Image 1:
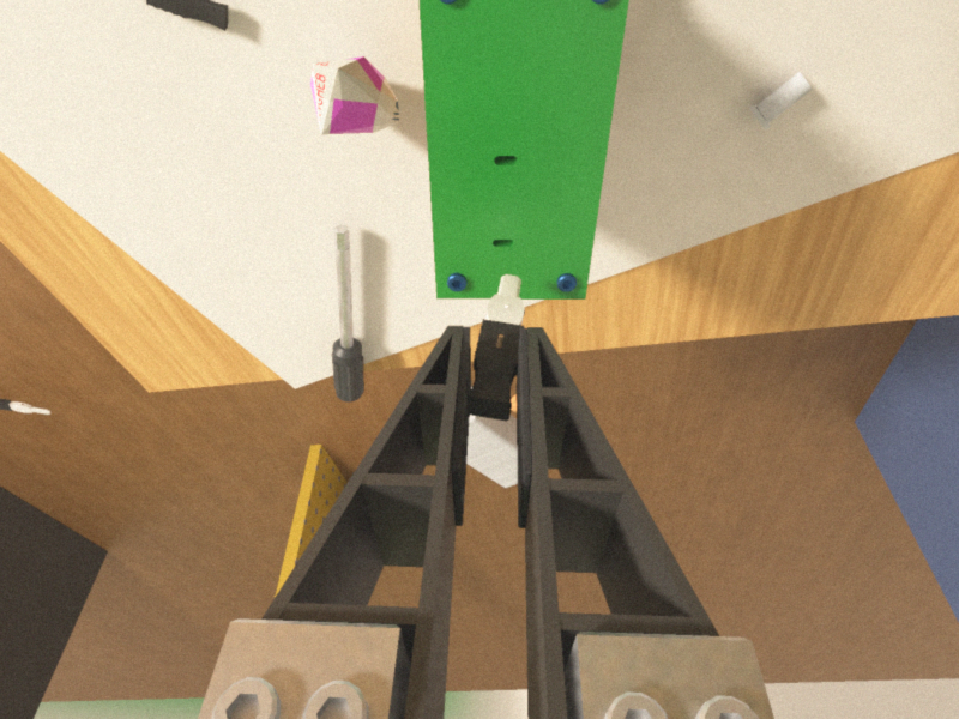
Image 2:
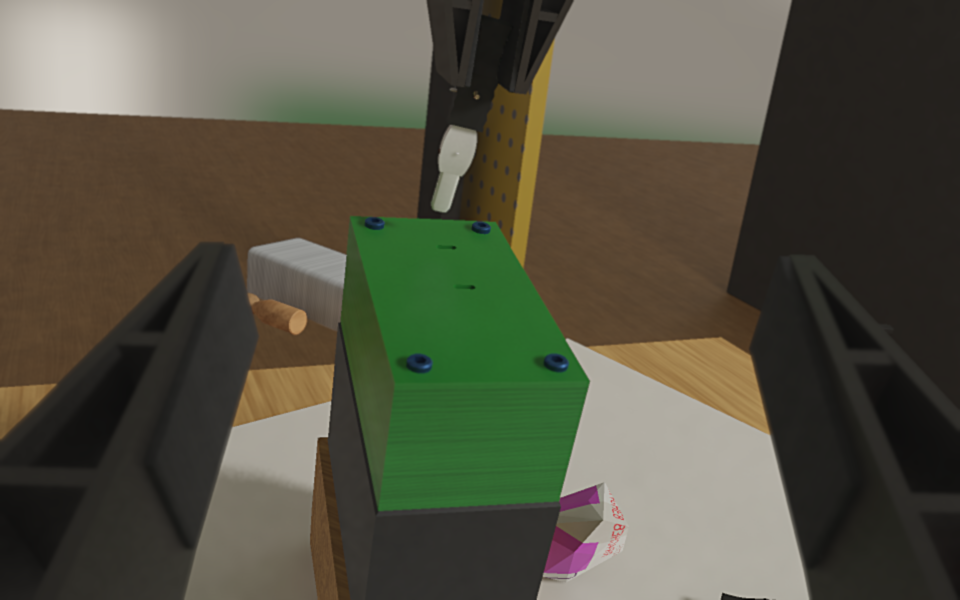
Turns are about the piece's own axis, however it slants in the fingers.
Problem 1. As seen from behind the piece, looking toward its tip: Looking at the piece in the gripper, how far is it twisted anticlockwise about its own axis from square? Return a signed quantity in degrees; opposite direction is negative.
-6
